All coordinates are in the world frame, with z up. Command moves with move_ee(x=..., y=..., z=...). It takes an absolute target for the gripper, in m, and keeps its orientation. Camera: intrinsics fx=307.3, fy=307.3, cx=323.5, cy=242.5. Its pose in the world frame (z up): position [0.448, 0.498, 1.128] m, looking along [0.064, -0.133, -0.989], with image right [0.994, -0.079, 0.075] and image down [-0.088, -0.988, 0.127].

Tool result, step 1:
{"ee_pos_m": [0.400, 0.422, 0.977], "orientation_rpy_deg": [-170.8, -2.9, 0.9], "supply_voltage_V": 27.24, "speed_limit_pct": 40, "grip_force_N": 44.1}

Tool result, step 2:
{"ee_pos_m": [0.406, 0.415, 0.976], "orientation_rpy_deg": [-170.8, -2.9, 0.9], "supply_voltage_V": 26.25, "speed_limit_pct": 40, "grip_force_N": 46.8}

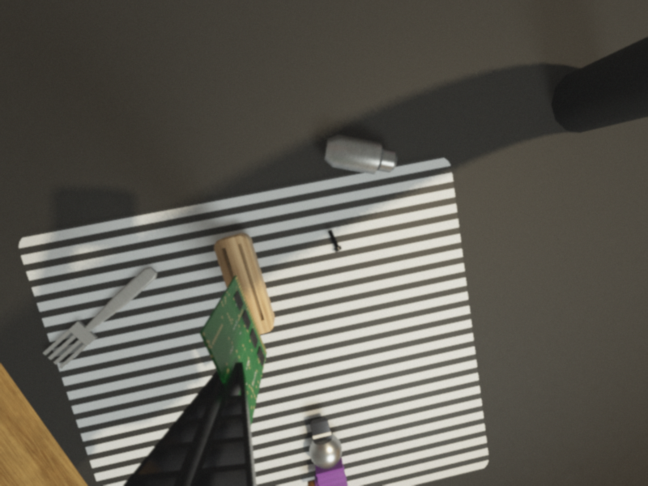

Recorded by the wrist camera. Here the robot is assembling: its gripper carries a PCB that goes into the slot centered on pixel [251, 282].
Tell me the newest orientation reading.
[-170.8, -2.9, 0.9]
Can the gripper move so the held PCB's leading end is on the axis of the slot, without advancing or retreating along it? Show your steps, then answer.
Now at [0.406, 0.415, 0.976]
Move by [-0.003, 0.016, 0.000]
x: 0.406 - 0.003 = 0.403
y: 0.415 + 0.016 = 0.431
z: 0.976 + 0.000 = 0.976
Answer: move_ee(x=0.403, y=0.431, z=0.976)
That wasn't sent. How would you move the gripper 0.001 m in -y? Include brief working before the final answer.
Now at [0.406, 0.415, 0.976]
Move by [0.000, -0.001, 0.000]
x: 0.406 + 0.000 = 0.406
y: 0.415 - 0.001 = 0.414
z: 0.976 + 0.000 = 0.976
Answer: move_ee(x=0.406, y=0.414, z=0.976)
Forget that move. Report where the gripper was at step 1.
[0.400, 0.422, 0.977]
